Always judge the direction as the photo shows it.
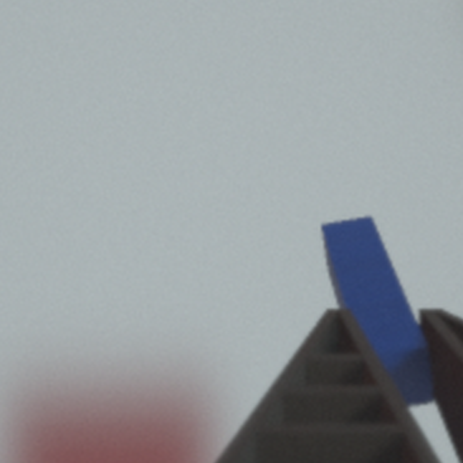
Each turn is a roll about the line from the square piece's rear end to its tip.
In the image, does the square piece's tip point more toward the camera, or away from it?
away

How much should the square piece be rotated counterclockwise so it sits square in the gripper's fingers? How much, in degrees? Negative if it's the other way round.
-10
